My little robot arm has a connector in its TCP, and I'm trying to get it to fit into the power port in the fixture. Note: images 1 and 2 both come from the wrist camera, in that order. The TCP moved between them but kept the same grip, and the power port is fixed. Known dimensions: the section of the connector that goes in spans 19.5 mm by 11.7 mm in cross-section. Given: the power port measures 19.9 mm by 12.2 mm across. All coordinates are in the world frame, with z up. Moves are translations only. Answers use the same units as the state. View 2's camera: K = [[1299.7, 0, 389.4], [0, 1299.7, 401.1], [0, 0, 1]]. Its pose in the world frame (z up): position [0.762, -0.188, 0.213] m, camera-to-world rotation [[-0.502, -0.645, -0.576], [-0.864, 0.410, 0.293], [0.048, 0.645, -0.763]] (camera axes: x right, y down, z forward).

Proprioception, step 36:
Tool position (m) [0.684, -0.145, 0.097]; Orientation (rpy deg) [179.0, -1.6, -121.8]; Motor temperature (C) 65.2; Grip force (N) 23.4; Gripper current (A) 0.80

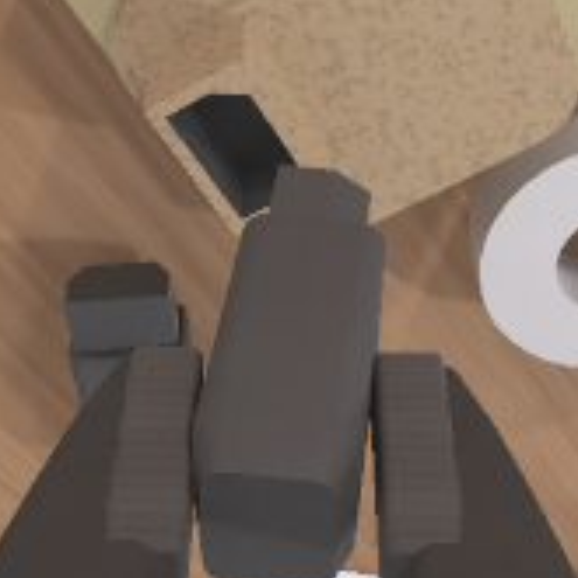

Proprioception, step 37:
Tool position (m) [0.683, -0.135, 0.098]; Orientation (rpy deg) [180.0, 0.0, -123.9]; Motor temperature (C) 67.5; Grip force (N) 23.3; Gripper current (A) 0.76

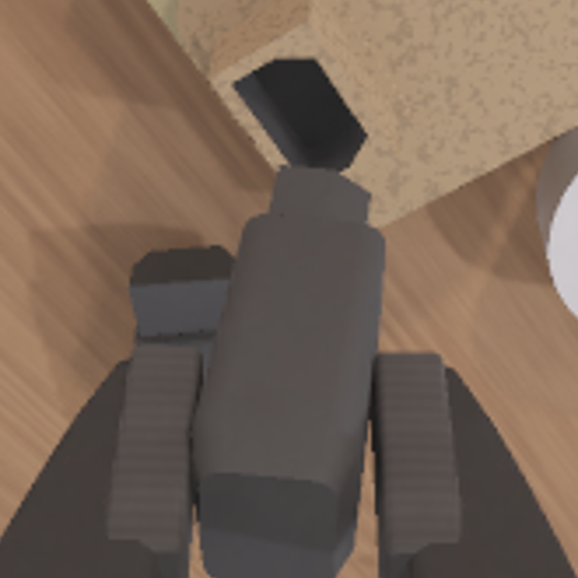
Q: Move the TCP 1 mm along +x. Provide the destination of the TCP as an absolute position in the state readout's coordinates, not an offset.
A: [0.684, -0.135, 0.098]
